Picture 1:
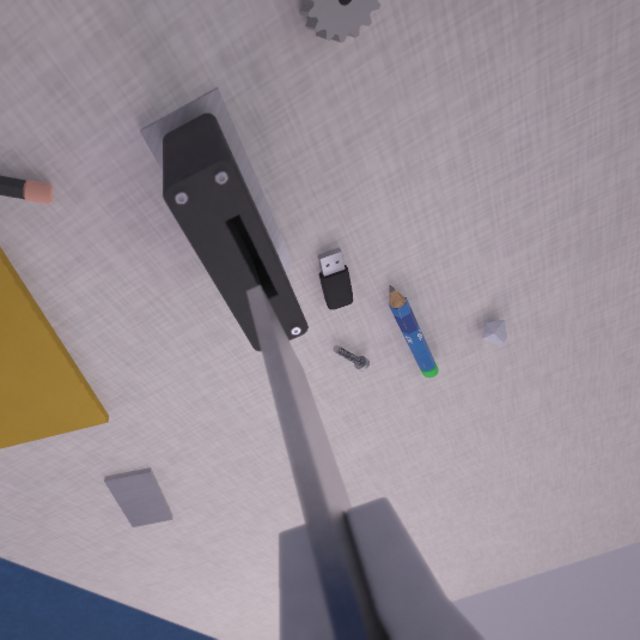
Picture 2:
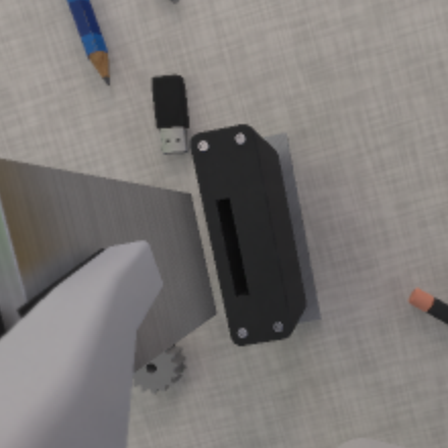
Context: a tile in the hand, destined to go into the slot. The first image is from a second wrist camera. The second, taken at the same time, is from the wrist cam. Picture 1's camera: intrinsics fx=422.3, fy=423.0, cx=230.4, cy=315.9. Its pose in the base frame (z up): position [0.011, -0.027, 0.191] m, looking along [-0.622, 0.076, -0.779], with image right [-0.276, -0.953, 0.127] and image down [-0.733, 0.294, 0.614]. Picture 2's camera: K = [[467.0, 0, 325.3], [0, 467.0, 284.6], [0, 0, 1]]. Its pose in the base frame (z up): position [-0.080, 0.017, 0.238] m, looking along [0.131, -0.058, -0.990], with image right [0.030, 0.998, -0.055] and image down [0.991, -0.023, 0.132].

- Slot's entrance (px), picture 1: (253, 260)
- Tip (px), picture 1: (277, 333)
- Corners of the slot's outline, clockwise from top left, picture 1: (225, 221), (239, 214), (278, 294), (265, 300)
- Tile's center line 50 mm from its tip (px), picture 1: (329, 499)
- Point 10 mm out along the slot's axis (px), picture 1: (258, 275)
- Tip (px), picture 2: (198, 255)
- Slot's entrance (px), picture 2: (232, 248)
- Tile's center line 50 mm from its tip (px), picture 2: (115, 274)
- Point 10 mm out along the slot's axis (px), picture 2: (225, 249)
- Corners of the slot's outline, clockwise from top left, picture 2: (215, 200), (229, 198), (249, 294), (235, 297)
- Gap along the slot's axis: 41 mm
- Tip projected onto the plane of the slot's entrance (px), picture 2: (232, 248)
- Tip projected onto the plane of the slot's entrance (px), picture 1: (253, 260)
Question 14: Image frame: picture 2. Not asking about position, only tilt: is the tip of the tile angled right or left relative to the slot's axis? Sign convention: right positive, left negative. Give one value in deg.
-1
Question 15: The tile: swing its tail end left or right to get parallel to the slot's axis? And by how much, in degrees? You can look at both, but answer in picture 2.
Left, 1 degree
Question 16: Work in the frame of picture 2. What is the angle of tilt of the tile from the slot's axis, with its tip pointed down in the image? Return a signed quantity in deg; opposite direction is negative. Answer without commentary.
0
